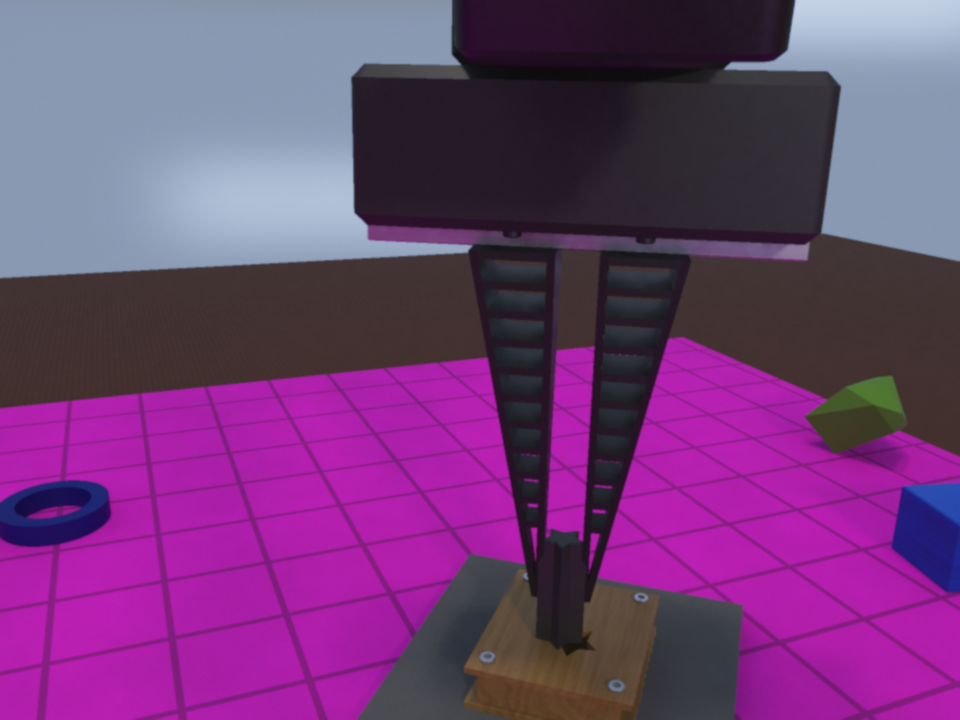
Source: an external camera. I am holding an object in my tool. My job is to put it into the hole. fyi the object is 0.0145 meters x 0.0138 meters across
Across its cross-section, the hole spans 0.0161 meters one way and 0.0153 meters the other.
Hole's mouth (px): (572, 640)
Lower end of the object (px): (559, 637)
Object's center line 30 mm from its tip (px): (563, 550)
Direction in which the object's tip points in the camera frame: [-0.01, 0.96, 0.27]
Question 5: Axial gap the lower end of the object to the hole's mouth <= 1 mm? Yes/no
Yes
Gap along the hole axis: 0.3 mm
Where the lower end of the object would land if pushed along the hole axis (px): (559, 638)
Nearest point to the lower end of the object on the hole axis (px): (572, 639)
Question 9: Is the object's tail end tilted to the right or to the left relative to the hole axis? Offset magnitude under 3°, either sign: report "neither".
neither
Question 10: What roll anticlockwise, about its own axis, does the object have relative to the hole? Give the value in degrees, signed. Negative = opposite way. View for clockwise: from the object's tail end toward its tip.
9.1
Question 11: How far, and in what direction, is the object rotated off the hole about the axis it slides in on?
9.1 degrees counterclockwise
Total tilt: 1.7°
